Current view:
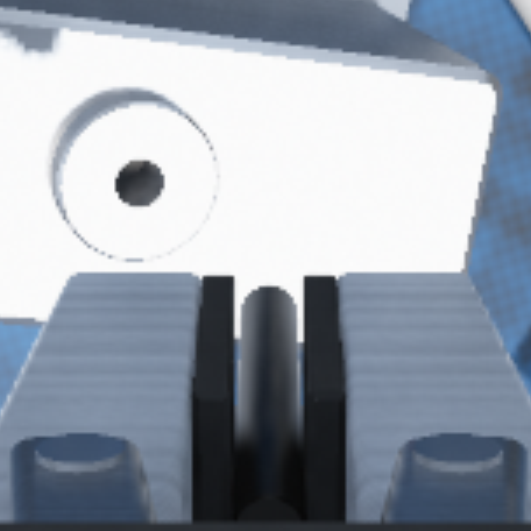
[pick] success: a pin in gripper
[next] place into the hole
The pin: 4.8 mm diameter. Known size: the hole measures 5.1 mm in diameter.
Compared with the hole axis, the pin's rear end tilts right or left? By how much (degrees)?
15 deg left
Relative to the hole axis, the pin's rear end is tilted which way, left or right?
left
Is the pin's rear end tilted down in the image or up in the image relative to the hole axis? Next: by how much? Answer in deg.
1 deg up
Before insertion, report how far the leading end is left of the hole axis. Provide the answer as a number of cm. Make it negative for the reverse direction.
-0.16
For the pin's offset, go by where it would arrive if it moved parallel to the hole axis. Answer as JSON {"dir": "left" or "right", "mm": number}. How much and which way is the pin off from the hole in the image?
{"dir": "right", "mm": 1.6}
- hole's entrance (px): (139, 183)
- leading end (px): (269, 311)
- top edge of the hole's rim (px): (139, 158)
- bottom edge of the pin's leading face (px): (269, 339)
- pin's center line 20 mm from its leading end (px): (269, 387)
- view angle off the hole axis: 19 deg
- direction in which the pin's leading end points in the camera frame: [0.00, -0.30, 0.95]
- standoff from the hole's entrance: 4.35 cm
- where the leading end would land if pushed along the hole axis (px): (155, 182)
